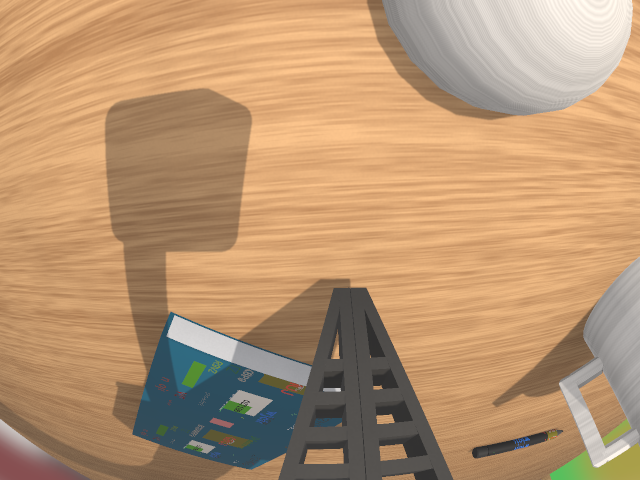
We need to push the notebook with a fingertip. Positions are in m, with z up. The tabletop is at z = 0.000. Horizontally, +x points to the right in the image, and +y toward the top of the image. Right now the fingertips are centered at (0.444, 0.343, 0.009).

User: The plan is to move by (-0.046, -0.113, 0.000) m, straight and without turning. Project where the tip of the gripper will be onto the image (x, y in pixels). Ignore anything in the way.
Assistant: (258, 429)

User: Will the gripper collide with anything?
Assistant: Yes.
